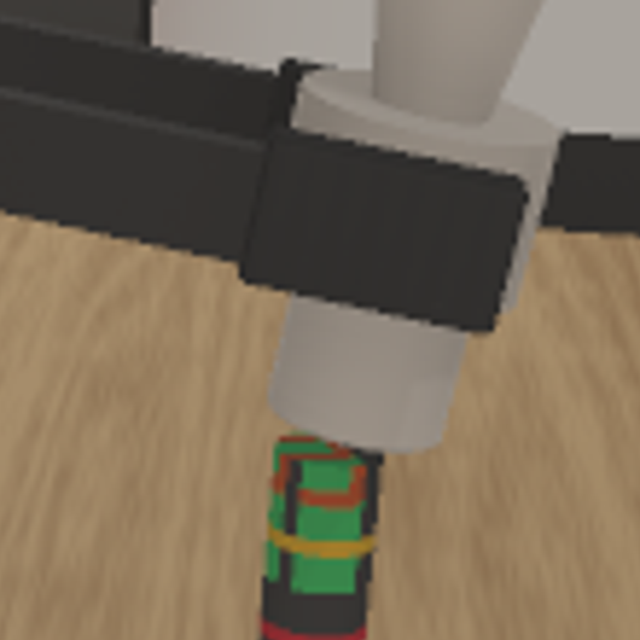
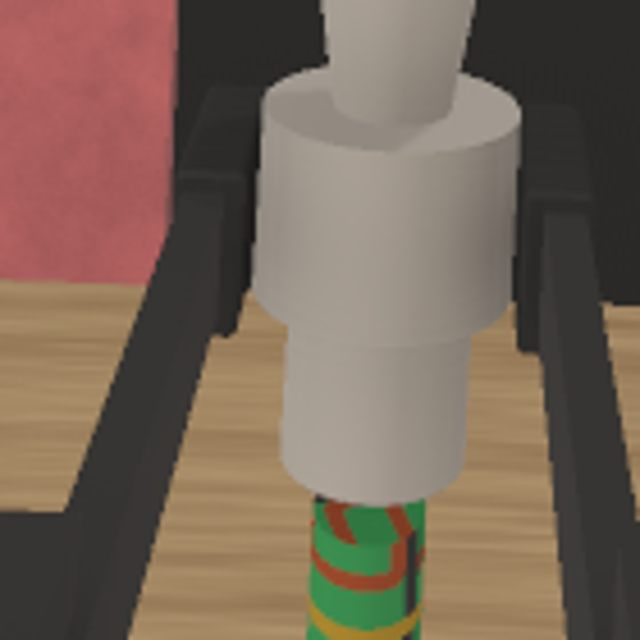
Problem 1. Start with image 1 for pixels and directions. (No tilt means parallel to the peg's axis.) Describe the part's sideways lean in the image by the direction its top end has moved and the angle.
Right, 8°

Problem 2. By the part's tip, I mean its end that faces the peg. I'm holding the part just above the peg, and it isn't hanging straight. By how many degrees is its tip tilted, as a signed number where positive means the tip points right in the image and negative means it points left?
-8°

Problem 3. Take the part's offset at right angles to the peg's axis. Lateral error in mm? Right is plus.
2 mm

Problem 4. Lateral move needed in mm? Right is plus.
-2 mm
